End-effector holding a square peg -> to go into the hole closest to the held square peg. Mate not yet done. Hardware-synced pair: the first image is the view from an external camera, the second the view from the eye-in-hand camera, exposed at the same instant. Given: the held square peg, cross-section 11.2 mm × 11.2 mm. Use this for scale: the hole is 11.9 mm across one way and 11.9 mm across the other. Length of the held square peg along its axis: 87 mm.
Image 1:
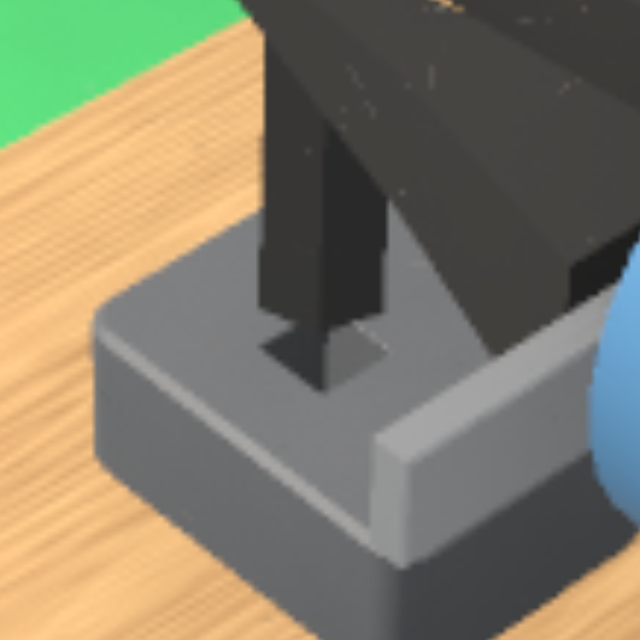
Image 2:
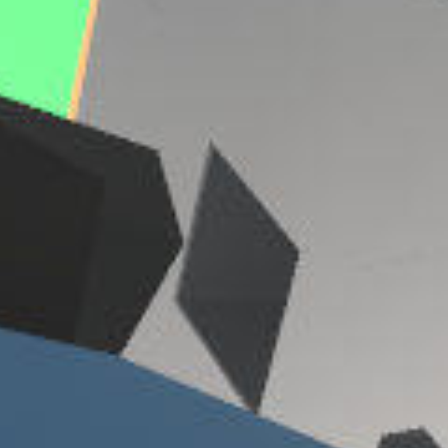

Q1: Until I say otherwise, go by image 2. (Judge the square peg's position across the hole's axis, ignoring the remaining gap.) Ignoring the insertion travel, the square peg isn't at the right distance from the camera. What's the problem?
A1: It's too far from the camera.
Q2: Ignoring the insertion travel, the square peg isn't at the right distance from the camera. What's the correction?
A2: Bring it closer to the camera.
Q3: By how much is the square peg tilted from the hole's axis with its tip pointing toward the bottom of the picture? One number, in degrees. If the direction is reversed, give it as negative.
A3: 20.1
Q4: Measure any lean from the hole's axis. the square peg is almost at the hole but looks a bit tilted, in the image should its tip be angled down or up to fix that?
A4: its tip should be angled up.
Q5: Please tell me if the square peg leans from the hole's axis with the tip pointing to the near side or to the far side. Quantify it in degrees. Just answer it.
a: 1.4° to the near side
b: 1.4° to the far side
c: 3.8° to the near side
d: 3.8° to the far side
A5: c
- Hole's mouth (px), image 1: [325, 349]
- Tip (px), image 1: [321, 310]
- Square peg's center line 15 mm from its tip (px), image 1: [324, 198]
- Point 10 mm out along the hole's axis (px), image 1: [327, 290]
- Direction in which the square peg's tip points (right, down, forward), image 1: [-0.03, 0.94, 0.33]
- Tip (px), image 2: [130, 267]
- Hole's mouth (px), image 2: [232, 277]
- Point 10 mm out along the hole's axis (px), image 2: [68, 275]
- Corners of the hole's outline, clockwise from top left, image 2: [210, 144], [298, 252], [255, 418], [175, 300]
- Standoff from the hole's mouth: 5.8 mm
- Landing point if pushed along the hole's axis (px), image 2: [225, 268]
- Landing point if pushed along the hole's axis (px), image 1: [320, 345]
